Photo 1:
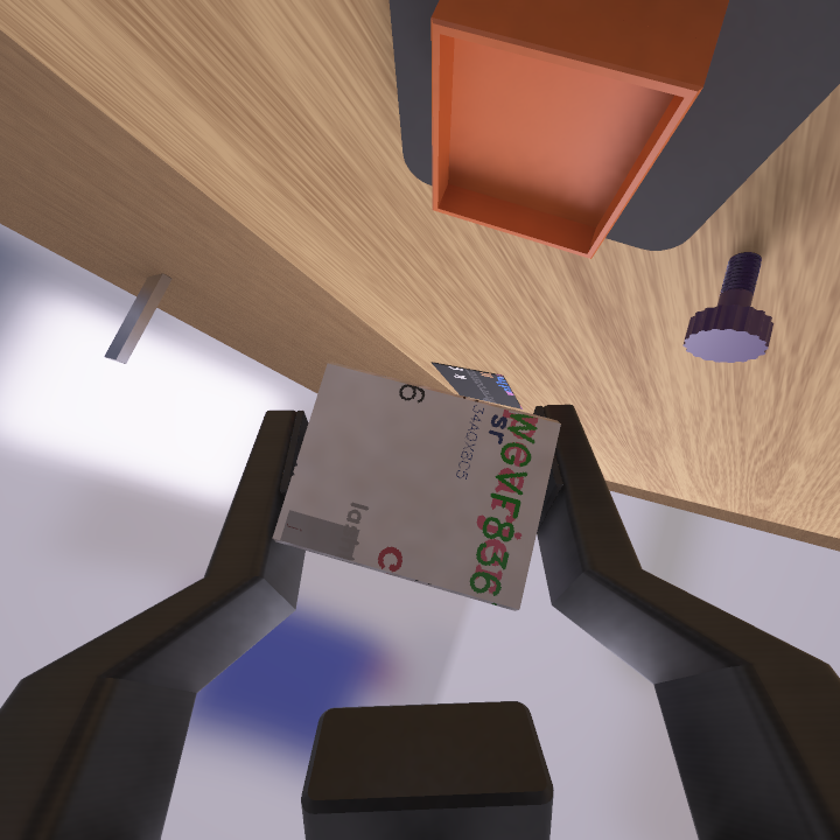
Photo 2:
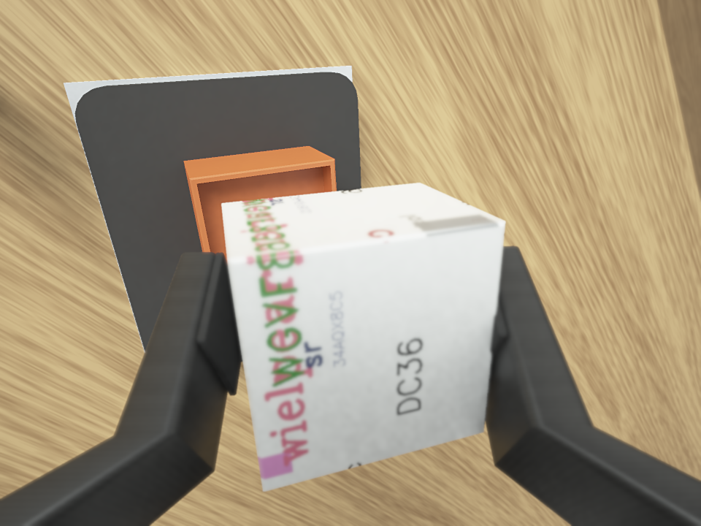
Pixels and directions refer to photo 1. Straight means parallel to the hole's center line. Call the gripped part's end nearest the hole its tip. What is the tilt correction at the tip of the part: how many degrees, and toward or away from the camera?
2° away from the camera
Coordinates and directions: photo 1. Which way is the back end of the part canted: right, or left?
It's canted right.
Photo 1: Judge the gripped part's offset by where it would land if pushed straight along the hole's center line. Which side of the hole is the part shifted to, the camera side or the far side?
The far side, 7 mm.
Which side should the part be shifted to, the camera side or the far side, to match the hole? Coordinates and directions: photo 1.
The camera side, 7 mm.
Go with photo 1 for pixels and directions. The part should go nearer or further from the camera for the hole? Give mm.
Nearer, 7 mm.
